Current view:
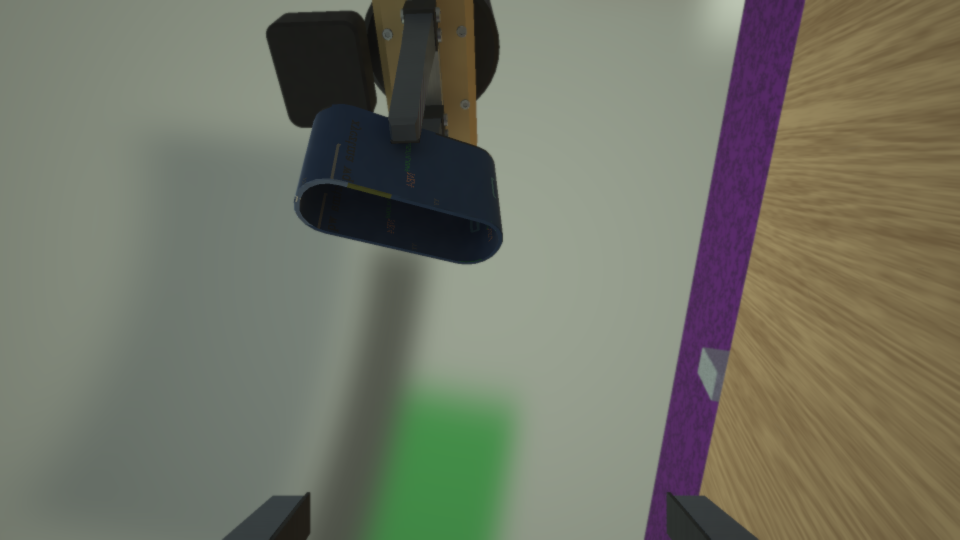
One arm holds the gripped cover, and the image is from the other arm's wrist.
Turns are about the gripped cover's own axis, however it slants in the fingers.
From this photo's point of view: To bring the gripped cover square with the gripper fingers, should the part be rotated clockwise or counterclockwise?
counterclockwise
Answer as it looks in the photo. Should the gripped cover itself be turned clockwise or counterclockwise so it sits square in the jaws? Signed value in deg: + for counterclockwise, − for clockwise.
25
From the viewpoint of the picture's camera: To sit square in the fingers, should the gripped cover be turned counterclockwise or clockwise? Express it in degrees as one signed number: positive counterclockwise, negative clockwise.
25
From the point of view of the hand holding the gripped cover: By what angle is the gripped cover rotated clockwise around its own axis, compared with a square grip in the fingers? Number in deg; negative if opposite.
-25
